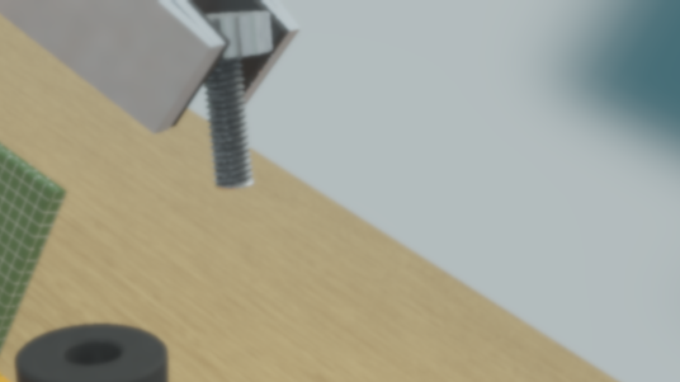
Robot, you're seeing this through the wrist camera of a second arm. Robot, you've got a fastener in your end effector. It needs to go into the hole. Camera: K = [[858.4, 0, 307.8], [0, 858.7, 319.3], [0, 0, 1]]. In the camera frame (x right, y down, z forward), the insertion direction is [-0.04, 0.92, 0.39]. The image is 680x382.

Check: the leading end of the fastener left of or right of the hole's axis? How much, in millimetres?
Right, 19.2 mm

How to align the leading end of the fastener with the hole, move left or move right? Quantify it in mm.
Left, 19.2 mm

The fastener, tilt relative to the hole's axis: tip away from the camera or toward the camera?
Toward

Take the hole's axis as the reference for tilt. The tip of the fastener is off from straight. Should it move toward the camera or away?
away

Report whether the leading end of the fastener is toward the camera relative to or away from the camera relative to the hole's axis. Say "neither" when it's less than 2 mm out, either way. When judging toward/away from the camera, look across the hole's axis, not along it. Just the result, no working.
Away
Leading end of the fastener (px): x=234, y=185
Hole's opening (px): x=92, y=351
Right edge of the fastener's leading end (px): x=253, y=183
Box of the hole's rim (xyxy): [63, 339, 121, 363]
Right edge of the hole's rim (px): x=121, y=350
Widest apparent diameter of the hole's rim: 59 px
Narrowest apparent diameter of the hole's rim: 24 px

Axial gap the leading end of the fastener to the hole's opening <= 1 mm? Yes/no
No
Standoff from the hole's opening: 14.2 mm
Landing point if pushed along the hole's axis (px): x=233, y=275
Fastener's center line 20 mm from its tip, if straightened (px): x=235, y=43
